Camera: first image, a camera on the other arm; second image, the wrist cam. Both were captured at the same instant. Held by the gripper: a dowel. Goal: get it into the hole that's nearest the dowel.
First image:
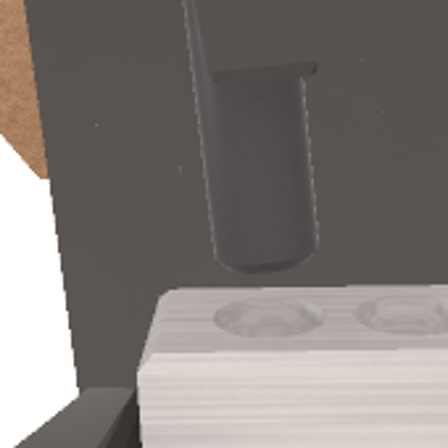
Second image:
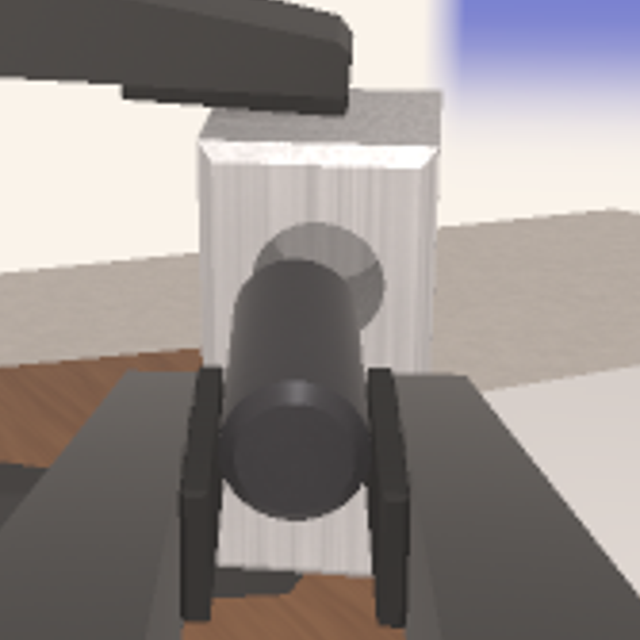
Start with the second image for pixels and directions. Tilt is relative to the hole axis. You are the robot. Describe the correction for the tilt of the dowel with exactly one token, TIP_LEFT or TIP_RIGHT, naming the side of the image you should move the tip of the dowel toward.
TIP_RIGHT

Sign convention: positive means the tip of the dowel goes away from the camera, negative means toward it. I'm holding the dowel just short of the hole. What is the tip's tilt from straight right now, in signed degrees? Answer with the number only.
6

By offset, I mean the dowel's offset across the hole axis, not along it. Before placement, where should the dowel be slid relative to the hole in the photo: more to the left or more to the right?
It should be slid more to the right.
